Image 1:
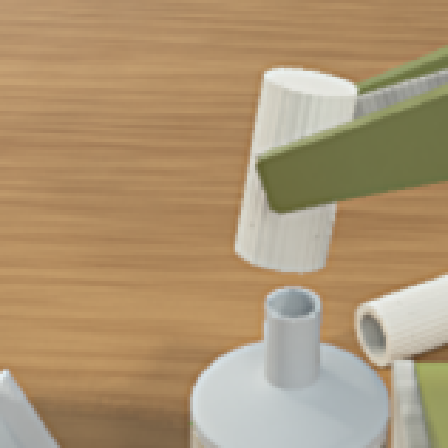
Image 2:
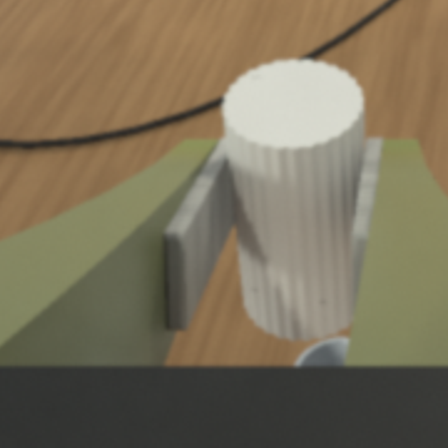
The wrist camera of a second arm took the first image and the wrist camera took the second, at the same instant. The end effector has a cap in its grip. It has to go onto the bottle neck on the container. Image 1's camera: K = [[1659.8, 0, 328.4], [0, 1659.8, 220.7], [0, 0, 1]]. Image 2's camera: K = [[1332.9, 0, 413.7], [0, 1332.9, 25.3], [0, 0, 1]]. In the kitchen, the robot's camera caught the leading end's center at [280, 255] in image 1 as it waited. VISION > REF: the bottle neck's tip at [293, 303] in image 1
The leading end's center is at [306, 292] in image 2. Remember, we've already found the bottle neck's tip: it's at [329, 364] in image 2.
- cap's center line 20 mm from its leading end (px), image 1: [299, 147]
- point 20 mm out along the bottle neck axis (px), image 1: [295, 209]
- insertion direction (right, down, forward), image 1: [-0.03, 0.84, 0.54]
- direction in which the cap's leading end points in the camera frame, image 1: [-0.17, 0.93, 0.32]
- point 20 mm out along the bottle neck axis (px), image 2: [284, 246]
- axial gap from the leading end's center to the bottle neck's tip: 10.4 mm
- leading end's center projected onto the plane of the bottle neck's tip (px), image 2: [328, 351]
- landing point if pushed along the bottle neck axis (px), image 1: [279, 303]

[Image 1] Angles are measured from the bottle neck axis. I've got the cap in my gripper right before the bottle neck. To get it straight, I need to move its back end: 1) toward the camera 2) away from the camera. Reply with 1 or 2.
1

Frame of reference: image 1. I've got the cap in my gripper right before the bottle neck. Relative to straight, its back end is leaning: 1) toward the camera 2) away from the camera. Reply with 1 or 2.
2

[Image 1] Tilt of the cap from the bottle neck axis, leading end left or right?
left
